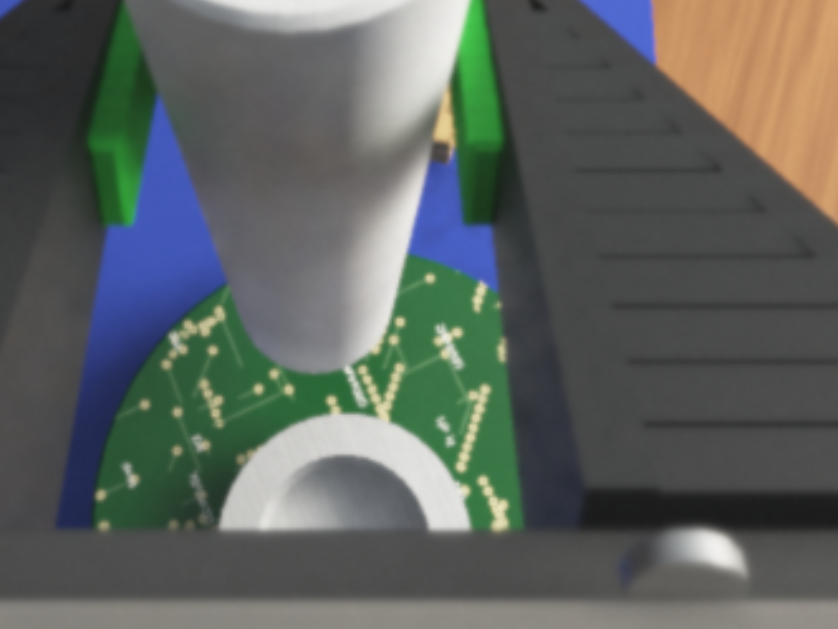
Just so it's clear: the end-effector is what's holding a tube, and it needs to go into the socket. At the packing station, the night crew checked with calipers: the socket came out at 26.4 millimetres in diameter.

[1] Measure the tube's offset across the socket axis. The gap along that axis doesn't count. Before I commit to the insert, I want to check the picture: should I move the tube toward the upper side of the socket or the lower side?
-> Move it toward the lower side in the picture.

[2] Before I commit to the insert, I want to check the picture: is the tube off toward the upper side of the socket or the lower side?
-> It's off toward the upper side in the picture.

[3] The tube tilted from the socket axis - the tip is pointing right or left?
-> Left

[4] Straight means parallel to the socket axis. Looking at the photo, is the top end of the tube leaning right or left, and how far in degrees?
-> Right, 2.3°

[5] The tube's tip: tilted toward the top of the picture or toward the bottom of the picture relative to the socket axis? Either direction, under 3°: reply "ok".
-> ok

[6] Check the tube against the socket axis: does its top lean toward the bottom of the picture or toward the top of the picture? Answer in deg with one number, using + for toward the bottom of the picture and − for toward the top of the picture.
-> 1.3

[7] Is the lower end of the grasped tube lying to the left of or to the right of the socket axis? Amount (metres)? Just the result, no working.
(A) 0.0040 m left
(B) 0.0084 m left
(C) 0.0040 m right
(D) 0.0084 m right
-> A

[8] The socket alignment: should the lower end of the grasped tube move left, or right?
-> Right

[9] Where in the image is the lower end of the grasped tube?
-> [315, 293]

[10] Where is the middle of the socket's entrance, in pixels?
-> [344, 546]

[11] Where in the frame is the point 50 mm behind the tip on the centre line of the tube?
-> [310, 204]

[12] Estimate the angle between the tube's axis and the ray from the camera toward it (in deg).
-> 11.4°

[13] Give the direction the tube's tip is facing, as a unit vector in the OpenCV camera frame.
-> [-0.01, 0.40, 0.91]

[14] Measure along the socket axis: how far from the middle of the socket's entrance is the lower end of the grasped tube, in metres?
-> Unclear from nearly end-on: roughly 0.0000 to 0.0180 m. A side view would help.

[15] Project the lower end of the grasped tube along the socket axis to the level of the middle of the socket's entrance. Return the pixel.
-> [319, 314]

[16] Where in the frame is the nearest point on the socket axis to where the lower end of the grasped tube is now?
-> [341, 542]
